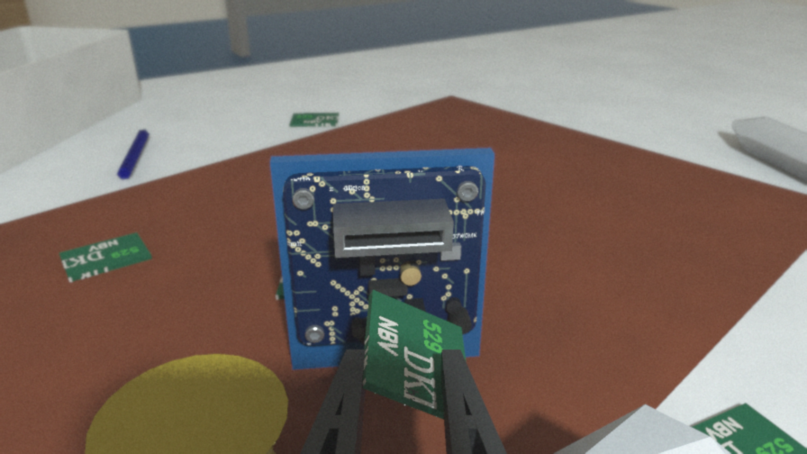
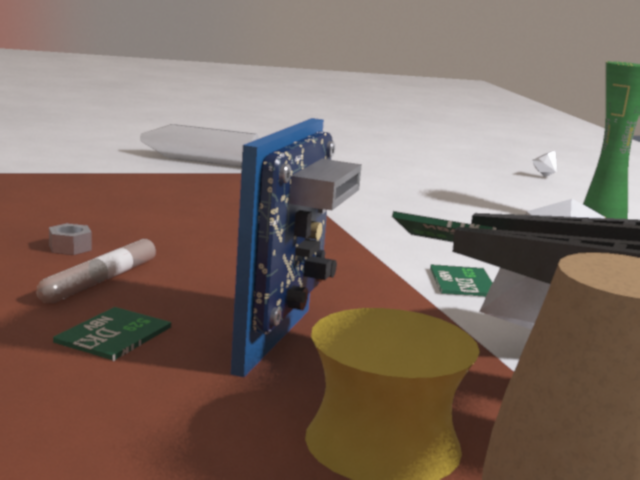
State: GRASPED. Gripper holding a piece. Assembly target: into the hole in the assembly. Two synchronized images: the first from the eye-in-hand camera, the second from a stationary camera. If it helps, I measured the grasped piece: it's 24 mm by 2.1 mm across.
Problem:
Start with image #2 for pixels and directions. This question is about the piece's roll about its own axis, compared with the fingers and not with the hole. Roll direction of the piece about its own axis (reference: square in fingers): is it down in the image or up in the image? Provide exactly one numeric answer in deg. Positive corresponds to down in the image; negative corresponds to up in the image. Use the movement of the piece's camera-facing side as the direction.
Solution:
-27
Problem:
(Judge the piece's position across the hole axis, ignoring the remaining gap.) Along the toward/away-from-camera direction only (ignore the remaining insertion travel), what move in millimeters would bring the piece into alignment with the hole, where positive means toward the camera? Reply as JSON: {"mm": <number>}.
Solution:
{"mm": 6}
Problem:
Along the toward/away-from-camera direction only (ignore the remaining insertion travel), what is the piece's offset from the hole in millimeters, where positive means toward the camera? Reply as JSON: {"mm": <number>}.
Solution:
{"mm": -6}
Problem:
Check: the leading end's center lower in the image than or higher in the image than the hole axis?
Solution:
lower
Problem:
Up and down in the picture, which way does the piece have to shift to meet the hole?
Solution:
Up
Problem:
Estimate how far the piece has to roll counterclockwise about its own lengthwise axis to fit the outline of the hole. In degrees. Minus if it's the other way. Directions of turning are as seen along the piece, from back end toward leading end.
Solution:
27
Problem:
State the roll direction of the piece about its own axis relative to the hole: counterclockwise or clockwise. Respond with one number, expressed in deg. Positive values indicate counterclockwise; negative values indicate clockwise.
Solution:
-27
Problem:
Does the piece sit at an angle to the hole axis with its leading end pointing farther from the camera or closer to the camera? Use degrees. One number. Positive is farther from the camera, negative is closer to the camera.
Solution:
6
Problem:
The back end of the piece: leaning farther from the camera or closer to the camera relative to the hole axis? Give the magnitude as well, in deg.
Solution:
closer, 6 degrees
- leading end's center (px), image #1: (415, 311)
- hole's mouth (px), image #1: (394, 239)
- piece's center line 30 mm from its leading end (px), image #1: (418, 399)
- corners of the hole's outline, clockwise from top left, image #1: (344, 236), (443, 230), (442, 243), (344, 248)
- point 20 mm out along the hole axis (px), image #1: (402, 281)
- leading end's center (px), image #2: (401, 223)
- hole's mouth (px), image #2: (347, 186)
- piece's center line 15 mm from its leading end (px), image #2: (447, 231)
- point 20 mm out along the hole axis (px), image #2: (409, 195)
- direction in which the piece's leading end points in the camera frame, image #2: [-0.91, -0.17, 0.38]
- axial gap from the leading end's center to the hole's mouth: 18 mm
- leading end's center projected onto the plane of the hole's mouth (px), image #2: (347, 214)
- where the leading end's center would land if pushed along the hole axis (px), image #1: (407, 271)
